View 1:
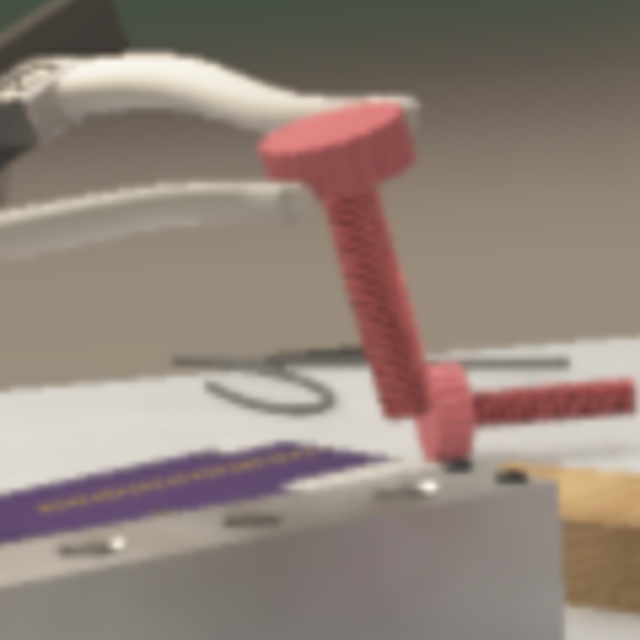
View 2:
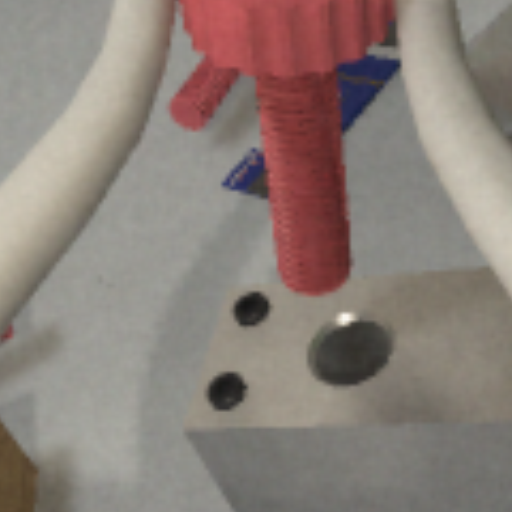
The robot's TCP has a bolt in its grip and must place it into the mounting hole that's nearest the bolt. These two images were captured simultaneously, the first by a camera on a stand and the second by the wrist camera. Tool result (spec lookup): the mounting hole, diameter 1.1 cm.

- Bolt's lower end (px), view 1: (409, 409)
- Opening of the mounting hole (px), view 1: (403, 490)
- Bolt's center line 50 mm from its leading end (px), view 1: (332, 133)
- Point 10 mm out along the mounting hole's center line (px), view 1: (401, 432)
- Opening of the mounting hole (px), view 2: (350, 347)
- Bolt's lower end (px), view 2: (315, 269)
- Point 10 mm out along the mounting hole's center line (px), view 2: (327, 299)
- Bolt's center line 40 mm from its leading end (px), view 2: (291, 29)
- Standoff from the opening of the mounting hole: 0.0140 m
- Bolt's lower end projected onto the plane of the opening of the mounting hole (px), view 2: (348, 337)
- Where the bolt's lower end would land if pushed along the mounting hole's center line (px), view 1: (413, 491)

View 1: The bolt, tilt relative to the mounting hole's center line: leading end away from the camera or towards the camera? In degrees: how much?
Away, 10 deg

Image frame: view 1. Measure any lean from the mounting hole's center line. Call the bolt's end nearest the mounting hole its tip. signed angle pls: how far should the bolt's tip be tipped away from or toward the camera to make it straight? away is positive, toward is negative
-10°

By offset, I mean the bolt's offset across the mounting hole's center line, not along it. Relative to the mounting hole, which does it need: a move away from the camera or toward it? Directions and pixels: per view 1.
away

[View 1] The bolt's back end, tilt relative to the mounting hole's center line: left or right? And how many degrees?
Left, 12 deg

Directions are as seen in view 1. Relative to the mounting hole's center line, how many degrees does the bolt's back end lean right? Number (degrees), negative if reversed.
-12
